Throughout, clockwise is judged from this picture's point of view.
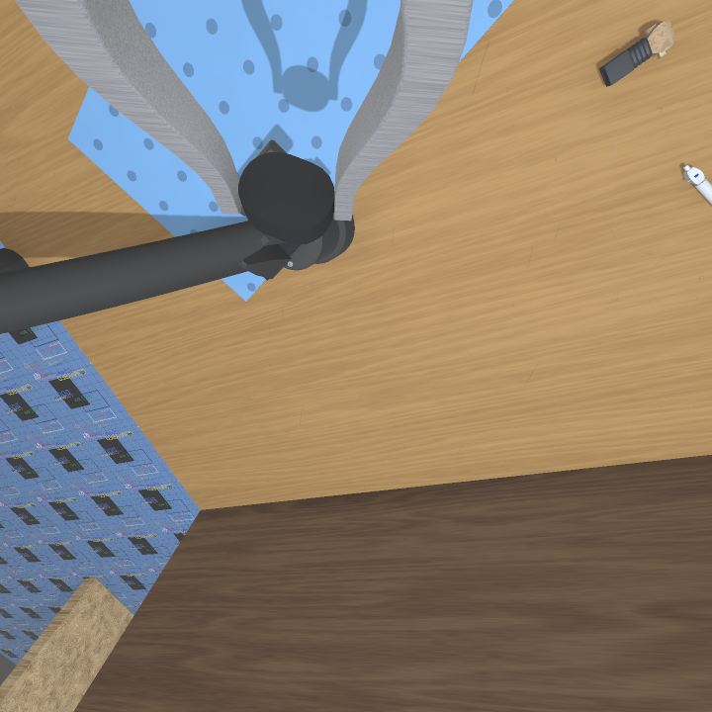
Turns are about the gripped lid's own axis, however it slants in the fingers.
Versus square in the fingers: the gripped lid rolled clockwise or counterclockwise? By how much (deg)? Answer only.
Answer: 20 degrees clockwise

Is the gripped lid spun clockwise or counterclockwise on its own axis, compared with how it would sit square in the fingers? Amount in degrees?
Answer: 20 degrees clockwise
